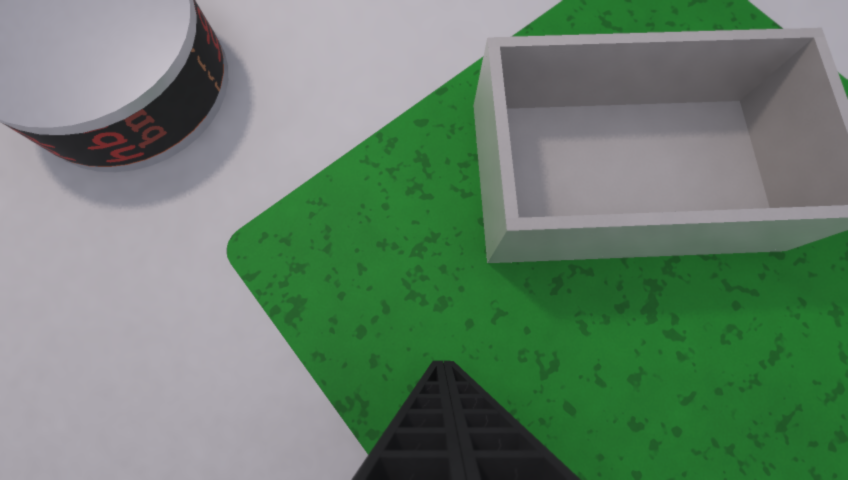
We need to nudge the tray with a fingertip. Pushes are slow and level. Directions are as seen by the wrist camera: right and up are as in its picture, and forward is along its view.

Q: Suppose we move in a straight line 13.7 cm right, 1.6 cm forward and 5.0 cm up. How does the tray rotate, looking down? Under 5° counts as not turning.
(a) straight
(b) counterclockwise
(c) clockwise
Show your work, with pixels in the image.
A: The push goes from (442, 368) to (795, 228).
In the image, it goes mostly right.
The center of mass is at (639, 157). Projected to the push's height, it's at (629, 167).
The push's line passes below the center of mass.
Pushing right, below the center of mass, turns it counterclockwise.
Answer: b

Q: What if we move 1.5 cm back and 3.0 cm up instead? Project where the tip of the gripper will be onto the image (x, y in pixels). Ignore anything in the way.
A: (444, 288)

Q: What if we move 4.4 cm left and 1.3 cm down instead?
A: (316, 406)
